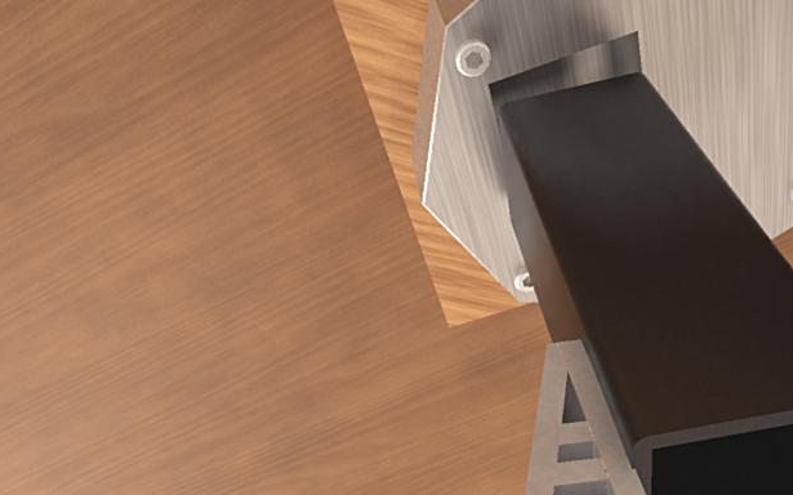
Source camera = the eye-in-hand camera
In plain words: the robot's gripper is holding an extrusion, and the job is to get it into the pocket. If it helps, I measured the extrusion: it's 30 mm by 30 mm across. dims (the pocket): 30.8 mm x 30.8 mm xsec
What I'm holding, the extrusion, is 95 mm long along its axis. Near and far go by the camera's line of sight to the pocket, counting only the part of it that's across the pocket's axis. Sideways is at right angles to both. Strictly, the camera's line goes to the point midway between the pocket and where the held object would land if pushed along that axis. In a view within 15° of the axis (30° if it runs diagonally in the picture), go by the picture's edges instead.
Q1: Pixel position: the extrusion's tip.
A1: (574, 154)
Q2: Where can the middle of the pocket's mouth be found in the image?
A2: (573, 124)
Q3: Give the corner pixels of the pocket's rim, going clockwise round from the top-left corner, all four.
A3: (488, 84), (637, 30), (651, 161), (517, 205)
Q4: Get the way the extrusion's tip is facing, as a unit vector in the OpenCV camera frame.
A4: [-0.04, -0.67, 0.74]
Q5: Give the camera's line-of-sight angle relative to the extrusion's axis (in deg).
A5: 31.0 degrees
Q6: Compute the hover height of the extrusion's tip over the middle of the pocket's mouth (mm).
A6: 6 mm
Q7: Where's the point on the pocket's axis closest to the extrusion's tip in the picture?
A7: (580, 138)
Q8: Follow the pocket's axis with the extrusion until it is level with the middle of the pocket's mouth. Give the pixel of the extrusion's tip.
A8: (567, 140)
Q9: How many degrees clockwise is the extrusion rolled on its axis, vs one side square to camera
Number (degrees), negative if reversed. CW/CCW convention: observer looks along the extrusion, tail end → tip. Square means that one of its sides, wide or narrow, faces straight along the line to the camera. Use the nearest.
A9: 20.4
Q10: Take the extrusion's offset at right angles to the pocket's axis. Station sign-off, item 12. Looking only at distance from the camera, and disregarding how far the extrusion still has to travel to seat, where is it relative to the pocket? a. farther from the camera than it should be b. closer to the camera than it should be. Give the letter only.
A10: a
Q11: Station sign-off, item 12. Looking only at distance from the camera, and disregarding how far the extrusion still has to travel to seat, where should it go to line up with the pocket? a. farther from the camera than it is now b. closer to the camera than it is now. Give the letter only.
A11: b
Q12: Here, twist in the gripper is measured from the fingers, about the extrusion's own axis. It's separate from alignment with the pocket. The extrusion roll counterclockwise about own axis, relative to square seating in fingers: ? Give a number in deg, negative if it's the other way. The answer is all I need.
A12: 6.7
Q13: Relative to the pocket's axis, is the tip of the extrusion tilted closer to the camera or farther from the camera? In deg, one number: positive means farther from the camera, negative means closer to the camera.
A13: 2.6
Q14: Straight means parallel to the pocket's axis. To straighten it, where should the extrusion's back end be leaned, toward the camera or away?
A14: It should be leaned away from the camera.
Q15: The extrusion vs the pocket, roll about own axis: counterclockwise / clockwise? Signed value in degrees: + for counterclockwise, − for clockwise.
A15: -6.6
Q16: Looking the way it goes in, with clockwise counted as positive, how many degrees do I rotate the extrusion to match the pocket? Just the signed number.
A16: -6.6
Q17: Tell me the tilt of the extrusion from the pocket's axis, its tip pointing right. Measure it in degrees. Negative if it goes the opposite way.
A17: 0.1
